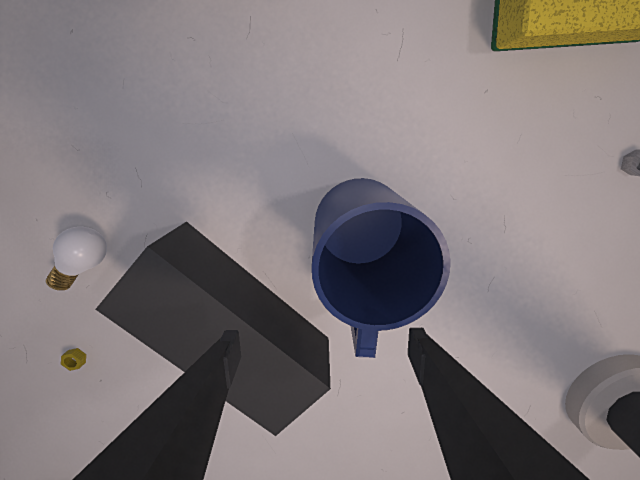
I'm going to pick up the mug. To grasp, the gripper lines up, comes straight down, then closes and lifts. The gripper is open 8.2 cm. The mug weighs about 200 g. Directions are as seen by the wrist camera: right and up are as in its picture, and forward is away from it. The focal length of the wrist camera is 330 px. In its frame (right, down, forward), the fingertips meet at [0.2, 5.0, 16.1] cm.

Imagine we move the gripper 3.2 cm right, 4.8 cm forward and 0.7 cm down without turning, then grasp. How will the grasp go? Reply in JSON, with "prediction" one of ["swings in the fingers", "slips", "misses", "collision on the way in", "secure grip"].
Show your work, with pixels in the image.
Open fingertips: [309, 331] and [438, 329]
Their height above the table: 6.5 cm
Way in: clear.
The fingers overlap it by 1.7 cm from their tips.
Width at the pads: 1.1 cm
Once gripped, the pads press on it head-on.
Weight: about 200 g
Center of mass: [365, 248], 4.8 cm horizontally from the middle of where it's gripped
The pads can hold that.
Answer: {"prediction": "secure grip"}
